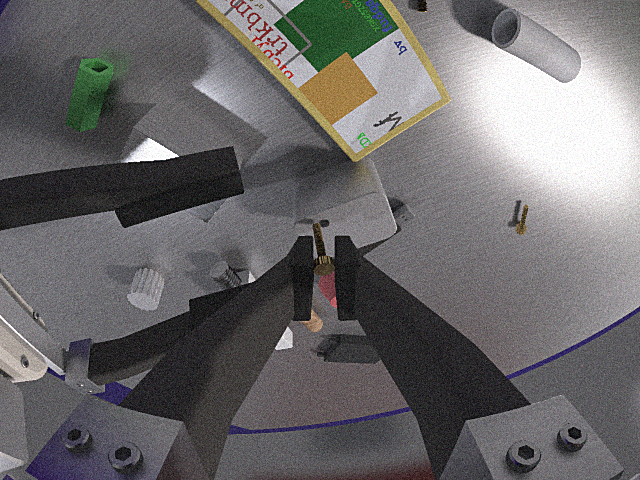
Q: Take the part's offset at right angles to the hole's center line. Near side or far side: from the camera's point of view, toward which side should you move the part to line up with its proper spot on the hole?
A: Far side
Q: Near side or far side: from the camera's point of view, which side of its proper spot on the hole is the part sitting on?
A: Near side
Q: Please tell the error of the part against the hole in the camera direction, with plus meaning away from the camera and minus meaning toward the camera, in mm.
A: -1.3 mm
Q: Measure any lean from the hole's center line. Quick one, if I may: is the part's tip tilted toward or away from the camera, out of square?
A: Toward
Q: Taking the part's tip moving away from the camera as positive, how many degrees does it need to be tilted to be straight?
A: 3.8°
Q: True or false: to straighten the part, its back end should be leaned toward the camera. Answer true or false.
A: true
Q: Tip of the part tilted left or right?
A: Left
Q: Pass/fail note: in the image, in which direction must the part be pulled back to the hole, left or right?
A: Right
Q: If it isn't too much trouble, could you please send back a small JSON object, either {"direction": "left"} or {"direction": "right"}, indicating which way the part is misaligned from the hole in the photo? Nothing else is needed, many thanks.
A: {"direction": "left"}
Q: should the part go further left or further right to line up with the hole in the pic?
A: further right
